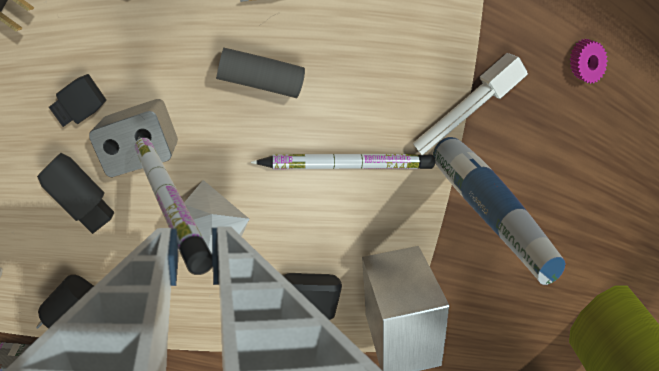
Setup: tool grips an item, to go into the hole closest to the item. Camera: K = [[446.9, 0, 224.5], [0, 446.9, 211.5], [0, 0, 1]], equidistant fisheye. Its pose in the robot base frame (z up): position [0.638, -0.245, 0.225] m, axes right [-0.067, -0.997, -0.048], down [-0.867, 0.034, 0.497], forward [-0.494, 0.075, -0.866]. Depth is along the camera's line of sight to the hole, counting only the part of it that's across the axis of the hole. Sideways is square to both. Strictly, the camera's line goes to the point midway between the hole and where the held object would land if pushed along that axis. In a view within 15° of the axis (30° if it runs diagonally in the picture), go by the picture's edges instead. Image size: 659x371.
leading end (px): (139, 137)
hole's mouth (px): (143, 136)
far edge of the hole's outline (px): (138, 143)
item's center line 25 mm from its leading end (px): (148, 157)
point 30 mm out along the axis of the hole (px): (128, 161)
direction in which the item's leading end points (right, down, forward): [-0.33, -0.48, 0.81]
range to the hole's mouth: 22.1 cm
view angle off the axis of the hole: 24 deg
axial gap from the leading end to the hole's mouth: 7.9 mm
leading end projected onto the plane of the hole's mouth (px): (142, 131)
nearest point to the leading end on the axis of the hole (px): (139, 142)

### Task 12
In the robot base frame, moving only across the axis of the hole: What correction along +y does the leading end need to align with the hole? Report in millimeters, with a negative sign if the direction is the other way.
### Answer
+0.2

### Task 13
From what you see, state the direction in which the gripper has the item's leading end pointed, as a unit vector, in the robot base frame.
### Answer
[0.04, 0.37, -0.93]

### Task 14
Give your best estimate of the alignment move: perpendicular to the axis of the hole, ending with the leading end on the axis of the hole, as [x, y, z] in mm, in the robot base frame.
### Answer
[-2.6, 0.2, 0.0]

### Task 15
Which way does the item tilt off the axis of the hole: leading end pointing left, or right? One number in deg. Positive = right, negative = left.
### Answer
-19

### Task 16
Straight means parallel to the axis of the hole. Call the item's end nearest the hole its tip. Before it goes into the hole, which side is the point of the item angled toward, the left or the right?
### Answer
It's angled toward the left.

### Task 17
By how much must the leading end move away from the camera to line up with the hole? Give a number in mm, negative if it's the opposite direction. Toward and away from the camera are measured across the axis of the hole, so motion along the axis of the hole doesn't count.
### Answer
+2.2

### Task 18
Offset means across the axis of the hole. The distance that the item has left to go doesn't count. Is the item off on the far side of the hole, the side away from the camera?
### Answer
No
